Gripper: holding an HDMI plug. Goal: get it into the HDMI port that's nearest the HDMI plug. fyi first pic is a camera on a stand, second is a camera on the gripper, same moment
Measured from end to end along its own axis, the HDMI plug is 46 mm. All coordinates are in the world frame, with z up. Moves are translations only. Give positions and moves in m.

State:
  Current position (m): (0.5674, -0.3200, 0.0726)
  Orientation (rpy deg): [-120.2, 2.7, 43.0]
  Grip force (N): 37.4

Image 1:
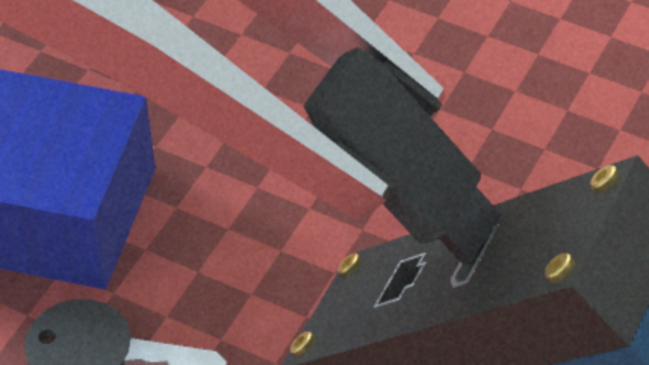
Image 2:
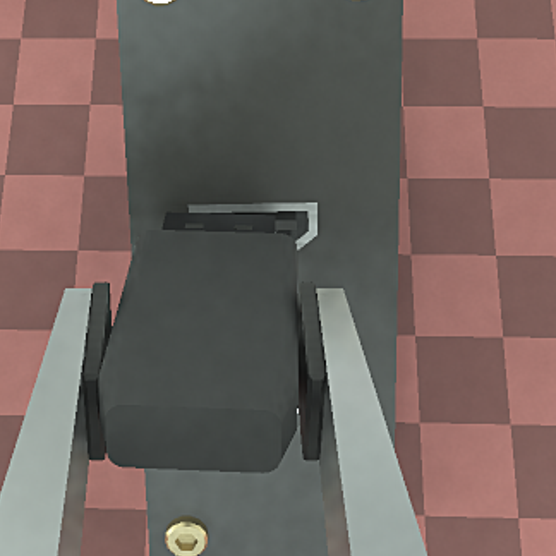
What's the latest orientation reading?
[-120.2, 2.7, 43.0]
